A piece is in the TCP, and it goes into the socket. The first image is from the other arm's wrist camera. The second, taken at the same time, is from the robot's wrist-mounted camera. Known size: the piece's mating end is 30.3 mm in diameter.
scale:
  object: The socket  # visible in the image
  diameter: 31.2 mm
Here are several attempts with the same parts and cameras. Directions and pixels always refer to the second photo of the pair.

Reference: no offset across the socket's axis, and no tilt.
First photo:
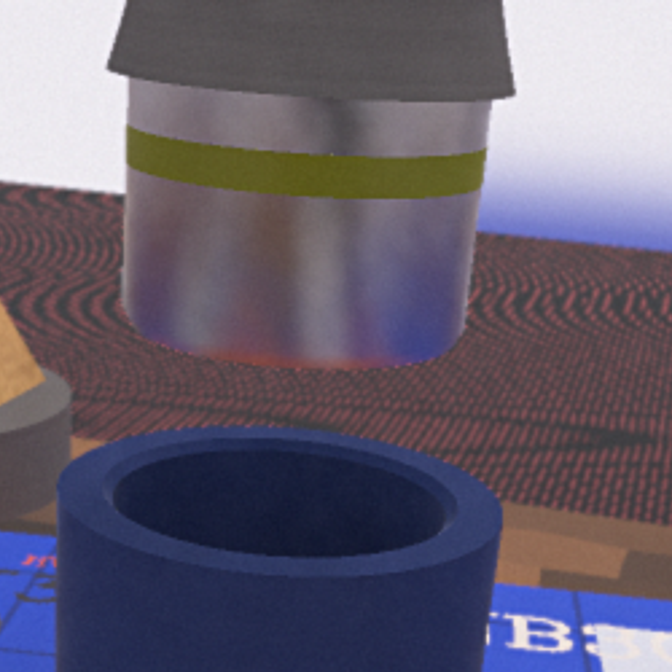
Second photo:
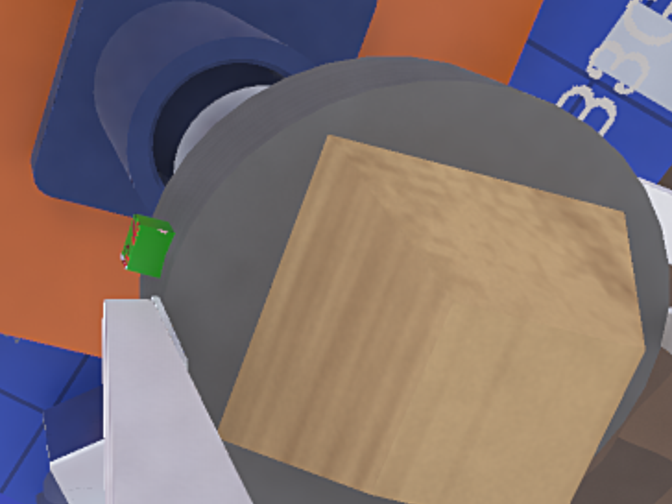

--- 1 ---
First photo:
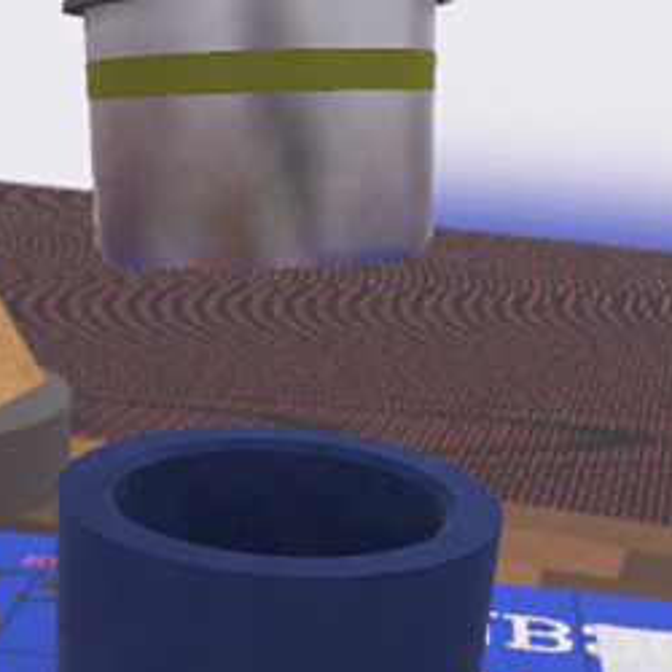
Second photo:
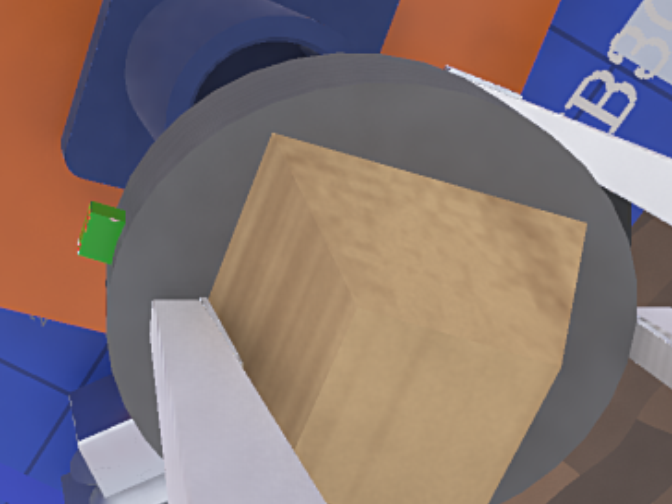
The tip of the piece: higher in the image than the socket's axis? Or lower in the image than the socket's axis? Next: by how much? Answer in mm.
Lower, 0.7 mm
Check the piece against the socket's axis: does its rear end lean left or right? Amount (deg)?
Left, 7°
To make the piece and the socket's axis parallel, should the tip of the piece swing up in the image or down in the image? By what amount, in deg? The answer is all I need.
Down, 2°
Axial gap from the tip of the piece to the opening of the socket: 20.6 mm
